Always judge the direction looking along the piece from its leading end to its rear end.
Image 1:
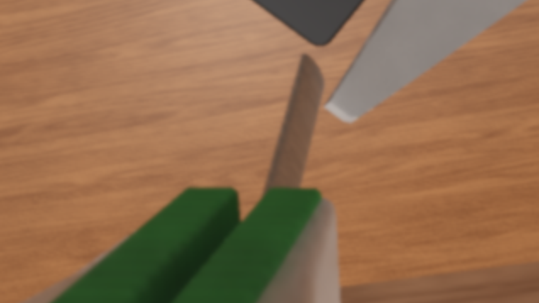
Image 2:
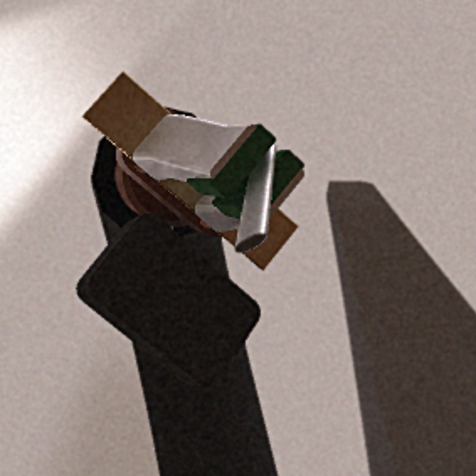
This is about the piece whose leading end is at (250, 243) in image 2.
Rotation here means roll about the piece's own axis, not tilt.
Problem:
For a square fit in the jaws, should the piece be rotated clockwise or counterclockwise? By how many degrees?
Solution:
15 degrees counterclockwise
